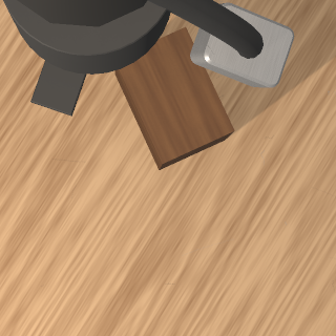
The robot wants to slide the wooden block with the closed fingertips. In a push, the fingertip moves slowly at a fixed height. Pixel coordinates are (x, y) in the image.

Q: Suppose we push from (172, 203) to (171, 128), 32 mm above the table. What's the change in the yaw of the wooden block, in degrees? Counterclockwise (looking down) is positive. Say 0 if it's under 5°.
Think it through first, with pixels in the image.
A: In the image, it goes mostly up.
The center of mass is at (171, 101).
The push's line passes through the center of mass.
Pushing up, through the center of mass, slides it with almost no turn.
Answer: 0
